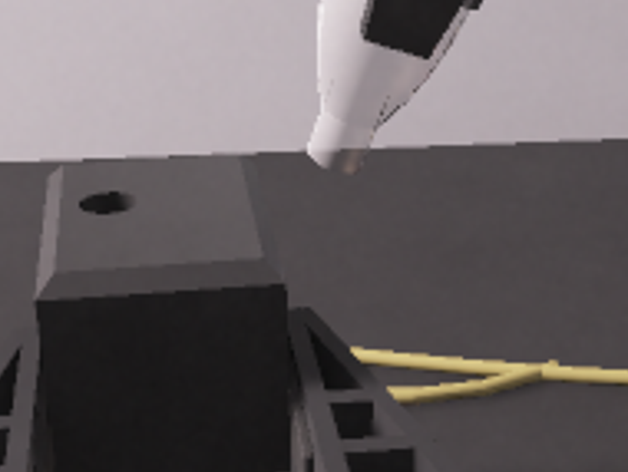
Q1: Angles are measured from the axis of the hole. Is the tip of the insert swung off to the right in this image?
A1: No.
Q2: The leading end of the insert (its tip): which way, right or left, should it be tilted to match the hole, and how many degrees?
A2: Right, 19.2°
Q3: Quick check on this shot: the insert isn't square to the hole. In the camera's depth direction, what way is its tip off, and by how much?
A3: Away from the camera, 6.2°
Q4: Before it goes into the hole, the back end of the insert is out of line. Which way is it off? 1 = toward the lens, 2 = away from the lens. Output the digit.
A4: 1
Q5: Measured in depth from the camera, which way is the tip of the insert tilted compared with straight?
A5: Away from the camera
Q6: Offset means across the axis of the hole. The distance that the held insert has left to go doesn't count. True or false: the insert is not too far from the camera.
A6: False
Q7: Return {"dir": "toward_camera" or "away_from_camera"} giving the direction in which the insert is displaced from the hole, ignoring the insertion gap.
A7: {"dir": "away_from_camera"}
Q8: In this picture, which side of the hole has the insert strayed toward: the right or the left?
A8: It has strayed toward the right.
